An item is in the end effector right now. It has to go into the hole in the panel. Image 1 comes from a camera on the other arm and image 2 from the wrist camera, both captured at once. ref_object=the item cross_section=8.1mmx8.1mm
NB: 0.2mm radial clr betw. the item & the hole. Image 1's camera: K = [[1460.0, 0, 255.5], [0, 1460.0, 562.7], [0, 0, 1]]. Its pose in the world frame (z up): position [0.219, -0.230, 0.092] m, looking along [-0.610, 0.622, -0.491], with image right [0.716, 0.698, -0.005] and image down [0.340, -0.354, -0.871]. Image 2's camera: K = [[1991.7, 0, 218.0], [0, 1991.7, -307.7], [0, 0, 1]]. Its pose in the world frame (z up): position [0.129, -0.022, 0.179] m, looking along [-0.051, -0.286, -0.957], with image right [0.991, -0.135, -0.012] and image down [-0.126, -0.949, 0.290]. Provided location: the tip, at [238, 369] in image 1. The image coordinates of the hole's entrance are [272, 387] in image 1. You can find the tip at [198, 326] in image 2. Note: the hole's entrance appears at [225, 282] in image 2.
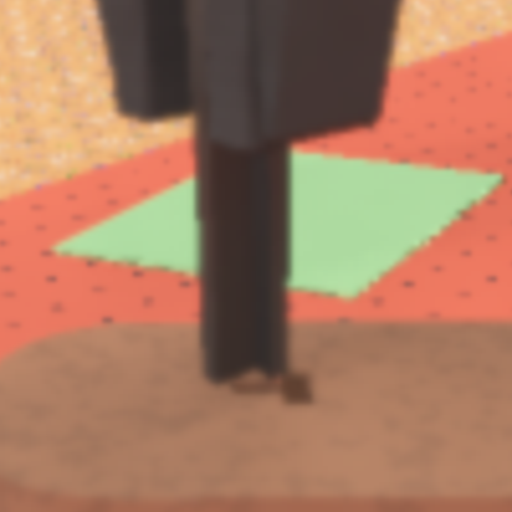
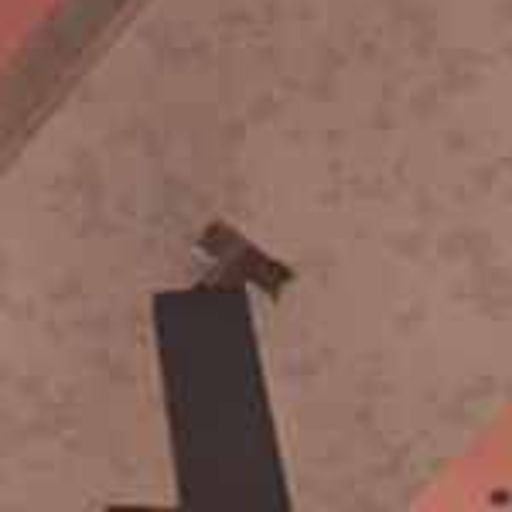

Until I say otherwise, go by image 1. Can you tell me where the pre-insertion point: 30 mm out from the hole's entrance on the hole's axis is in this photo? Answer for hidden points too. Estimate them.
[272, 111]
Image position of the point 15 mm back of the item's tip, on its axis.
[236, 246]
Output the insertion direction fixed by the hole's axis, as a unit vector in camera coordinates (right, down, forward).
[0.00, 0.87, 0.49]
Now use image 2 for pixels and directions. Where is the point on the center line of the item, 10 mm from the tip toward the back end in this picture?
[212, 410]
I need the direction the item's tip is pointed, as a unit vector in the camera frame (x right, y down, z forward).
[-0.13, -0.40, 0.91]
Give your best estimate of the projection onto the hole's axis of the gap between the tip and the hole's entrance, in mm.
2.1
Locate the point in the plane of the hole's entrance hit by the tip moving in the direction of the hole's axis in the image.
[198, 311]
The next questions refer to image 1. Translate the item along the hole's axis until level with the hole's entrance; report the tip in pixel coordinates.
[239, 387]
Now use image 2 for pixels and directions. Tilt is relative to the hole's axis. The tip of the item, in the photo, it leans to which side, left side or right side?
left
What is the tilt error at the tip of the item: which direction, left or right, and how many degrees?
Left, 8°
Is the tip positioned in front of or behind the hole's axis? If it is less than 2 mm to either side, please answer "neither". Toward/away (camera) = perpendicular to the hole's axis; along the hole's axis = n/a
Behind
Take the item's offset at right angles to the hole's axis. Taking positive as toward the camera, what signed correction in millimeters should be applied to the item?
+3.0 mm
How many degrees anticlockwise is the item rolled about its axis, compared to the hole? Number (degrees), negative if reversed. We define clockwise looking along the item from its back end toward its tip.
37
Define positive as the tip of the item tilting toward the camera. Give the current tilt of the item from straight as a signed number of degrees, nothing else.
7
